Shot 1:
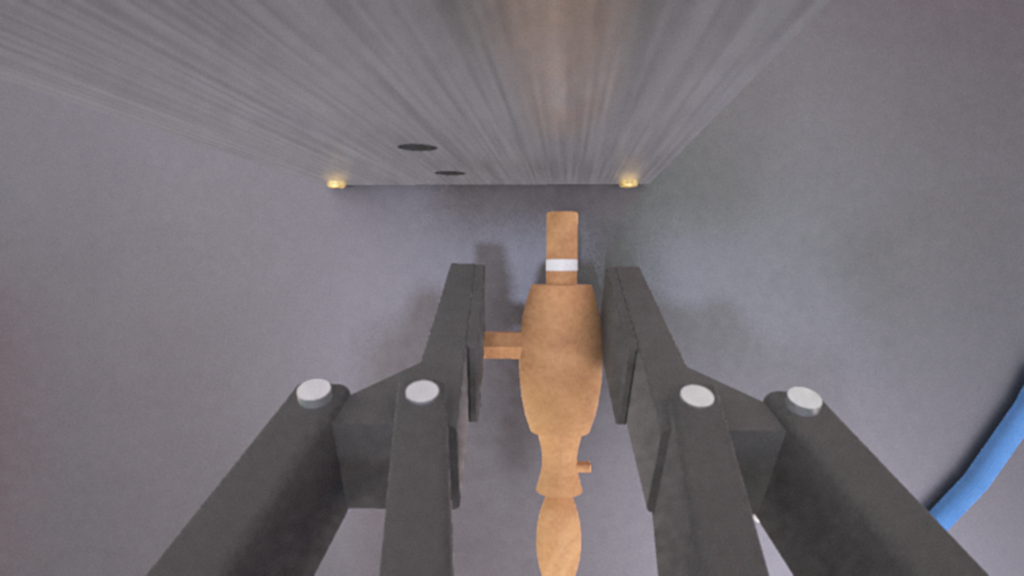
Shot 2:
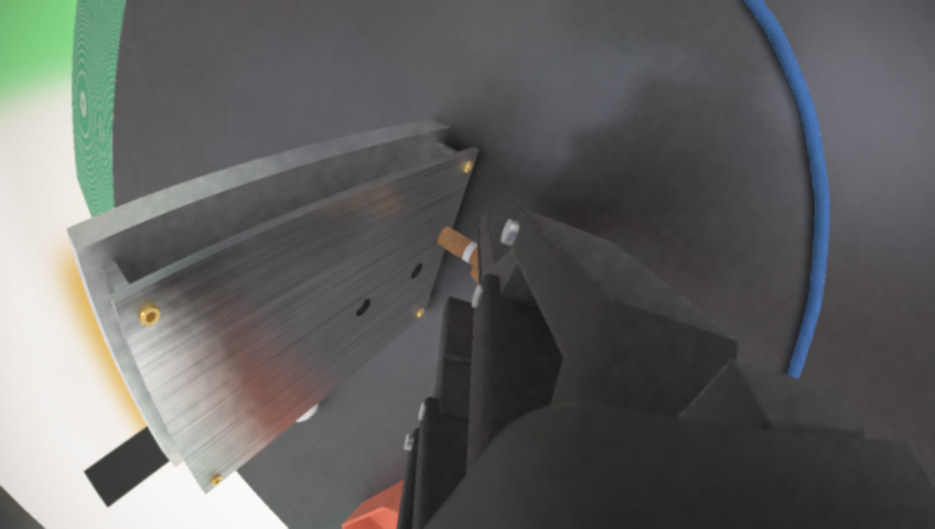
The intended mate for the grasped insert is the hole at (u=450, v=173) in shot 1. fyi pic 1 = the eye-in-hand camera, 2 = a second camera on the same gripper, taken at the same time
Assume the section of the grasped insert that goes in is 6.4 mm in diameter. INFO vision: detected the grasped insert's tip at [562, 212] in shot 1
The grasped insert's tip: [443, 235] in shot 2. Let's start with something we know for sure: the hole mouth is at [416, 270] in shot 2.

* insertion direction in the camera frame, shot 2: [-0.82, -0.50, 0.27]
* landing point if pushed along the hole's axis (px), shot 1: [562, 166]
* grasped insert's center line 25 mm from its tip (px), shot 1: [560, 333]
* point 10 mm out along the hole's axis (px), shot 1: [450, 218]
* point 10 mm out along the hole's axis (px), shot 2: [438, 284]
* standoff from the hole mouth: 9.4 mm
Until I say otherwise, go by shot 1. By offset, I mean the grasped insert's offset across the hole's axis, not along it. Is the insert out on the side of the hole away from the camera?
No
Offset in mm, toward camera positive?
10.5 mm
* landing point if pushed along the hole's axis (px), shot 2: [420, 221]
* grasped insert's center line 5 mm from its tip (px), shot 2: [456, 243]
